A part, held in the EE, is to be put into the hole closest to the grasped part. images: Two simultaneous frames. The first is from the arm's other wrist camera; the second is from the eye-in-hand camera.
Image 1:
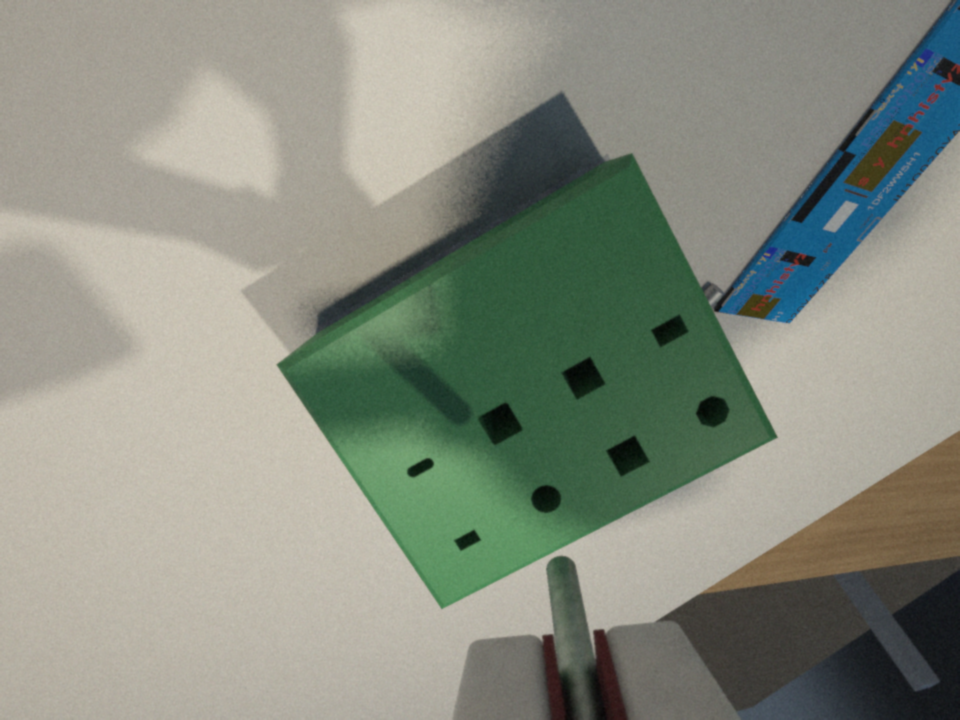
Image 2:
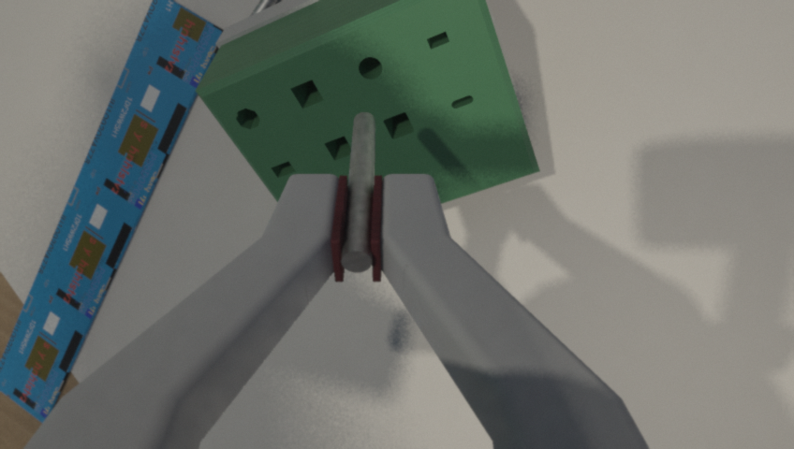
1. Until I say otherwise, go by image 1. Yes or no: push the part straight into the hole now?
Yes. It's lined up and straight, so slide it straight in.
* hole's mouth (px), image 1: (546, 499)
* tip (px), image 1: (561, 569)
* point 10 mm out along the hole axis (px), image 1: (550, 523)
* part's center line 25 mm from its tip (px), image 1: (579, 683)
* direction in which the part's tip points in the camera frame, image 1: [0.03, -0.24, 0.97]
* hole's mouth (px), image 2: (370, 68)
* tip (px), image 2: (364, 121)
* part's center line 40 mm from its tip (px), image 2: (357, 253)
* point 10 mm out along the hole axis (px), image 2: (369, 87)
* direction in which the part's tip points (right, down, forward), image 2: [-0.01, -0.66, 0.75]
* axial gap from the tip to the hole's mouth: 25 mm
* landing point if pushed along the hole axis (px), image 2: (368, 69)
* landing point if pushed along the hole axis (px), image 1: (548, 498)
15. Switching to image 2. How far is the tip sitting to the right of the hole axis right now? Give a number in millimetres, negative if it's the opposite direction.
0
